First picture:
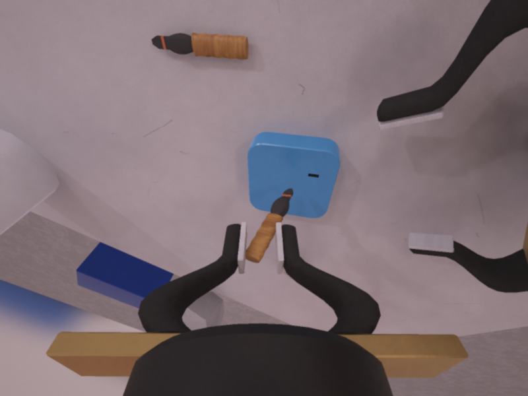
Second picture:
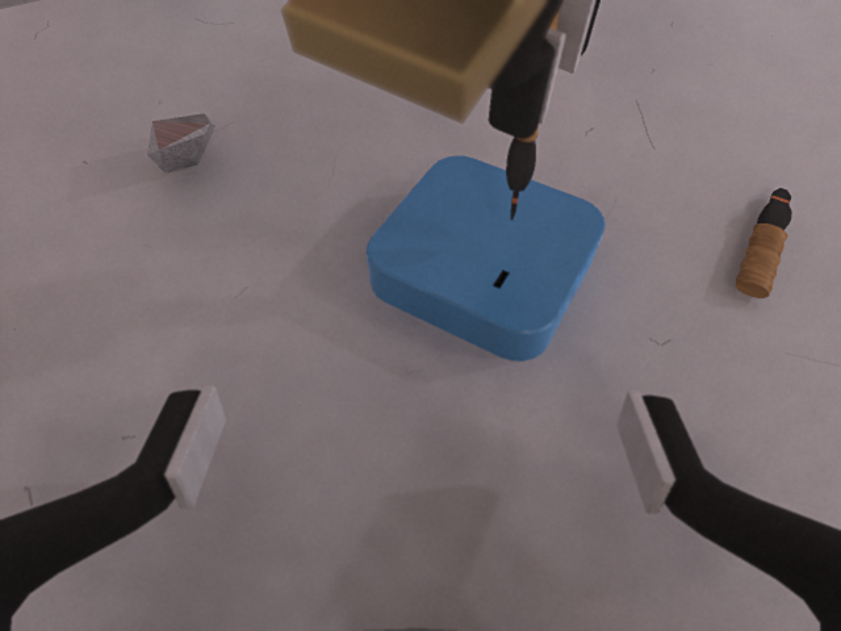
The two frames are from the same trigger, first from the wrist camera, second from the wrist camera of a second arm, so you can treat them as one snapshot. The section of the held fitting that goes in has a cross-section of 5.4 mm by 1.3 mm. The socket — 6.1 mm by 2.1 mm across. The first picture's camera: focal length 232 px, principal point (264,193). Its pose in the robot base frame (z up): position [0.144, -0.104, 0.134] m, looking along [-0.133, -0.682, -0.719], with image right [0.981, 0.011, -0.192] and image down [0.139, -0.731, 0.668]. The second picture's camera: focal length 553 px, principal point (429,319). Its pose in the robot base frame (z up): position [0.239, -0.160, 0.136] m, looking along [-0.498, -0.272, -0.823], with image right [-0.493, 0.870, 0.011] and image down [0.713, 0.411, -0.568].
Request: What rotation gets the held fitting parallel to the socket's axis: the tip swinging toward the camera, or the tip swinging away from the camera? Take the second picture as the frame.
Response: Away
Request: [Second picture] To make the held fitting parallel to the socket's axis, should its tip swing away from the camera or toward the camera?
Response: Away
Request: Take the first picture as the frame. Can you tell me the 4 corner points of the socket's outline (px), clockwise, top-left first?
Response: (308,173), (319,174), (318,177), (307,176)
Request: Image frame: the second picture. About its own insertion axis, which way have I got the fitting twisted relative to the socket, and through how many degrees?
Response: Counterclockwise, through 21 degrees.
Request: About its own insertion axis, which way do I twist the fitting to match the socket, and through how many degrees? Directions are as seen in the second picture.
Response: Clockwise, through 21 degrees.
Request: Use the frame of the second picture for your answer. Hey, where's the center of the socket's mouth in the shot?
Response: (501,279)
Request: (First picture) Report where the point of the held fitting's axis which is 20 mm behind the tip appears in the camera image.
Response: (276,214)
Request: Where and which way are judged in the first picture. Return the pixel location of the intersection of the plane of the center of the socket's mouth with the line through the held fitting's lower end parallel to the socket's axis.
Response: (292,178)
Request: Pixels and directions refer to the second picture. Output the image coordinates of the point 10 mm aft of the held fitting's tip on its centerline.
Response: (517,181)
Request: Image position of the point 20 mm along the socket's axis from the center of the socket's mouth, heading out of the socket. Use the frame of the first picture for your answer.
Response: (311,199)
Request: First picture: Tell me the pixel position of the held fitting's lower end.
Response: (290,188)
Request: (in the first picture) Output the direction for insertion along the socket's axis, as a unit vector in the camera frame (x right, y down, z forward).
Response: [0.19, -0.67, 0.72]
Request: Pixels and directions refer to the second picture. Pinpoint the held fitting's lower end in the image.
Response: (511,218)
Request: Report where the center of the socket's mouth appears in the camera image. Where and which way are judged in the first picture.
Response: (313,175)
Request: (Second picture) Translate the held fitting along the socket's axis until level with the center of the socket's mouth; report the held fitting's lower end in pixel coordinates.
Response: (506,244)
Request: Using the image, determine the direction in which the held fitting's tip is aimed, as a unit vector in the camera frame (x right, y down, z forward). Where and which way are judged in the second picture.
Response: [-0.05, 0.77, 0.63]
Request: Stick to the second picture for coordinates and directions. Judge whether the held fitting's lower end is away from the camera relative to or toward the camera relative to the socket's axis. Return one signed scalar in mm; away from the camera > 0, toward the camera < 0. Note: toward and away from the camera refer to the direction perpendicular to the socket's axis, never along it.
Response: 12.3
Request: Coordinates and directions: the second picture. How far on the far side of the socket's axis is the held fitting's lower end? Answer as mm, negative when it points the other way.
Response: 12.3
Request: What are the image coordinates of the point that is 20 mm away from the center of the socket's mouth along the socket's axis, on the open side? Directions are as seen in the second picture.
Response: (511,223)
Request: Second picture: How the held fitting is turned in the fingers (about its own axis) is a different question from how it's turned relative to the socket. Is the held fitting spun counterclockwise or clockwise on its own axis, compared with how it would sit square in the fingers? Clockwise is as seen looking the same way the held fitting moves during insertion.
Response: Counterclockwise
